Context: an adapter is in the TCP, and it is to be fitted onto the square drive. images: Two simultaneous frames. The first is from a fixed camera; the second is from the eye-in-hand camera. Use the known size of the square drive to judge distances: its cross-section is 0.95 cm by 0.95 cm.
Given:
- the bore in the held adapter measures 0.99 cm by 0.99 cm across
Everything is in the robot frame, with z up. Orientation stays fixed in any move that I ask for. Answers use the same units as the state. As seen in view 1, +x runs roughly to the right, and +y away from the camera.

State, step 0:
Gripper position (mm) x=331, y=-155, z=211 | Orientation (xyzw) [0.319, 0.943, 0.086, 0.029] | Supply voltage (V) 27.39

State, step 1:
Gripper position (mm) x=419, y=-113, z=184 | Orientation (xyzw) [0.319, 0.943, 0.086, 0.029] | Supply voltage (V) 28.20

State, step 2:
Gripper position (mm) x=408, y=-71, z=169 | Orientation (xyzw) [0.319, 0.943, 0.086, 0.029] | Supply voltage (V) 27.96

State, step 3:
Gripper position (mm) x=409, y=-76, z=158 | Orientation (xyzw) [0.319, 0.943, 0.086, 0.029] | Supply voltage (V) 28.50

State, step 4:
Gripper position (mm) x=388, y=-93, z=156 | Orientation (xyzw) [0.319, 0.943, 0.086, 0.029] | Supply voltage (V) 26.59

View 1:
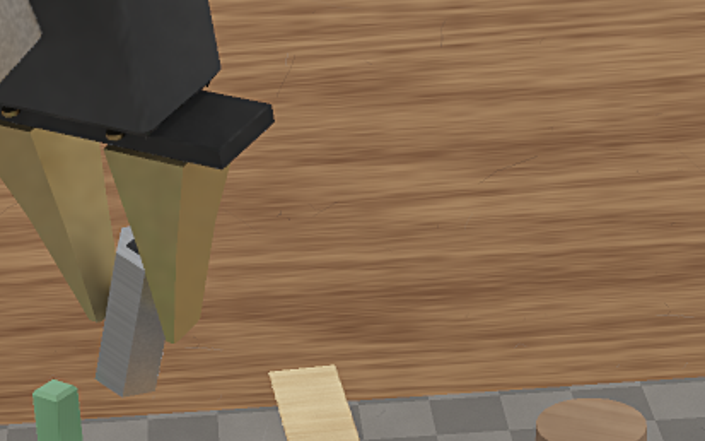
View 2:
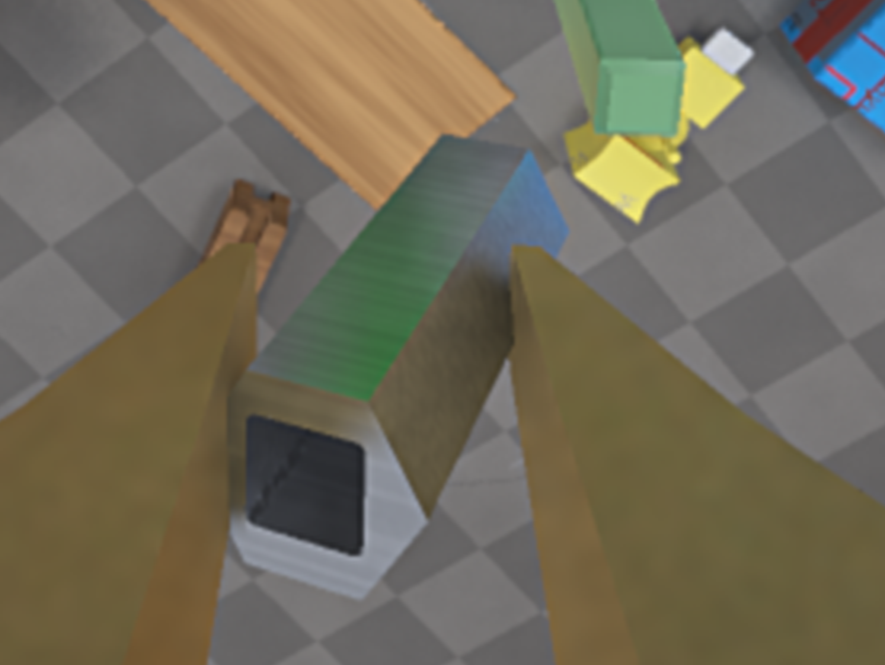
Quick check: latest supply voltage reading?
26.59 V

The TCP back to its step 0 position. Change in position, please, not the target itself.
x=-57, y=-62, z=55

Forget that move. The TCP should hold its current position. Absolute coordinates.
x=388, y=-93, z=156
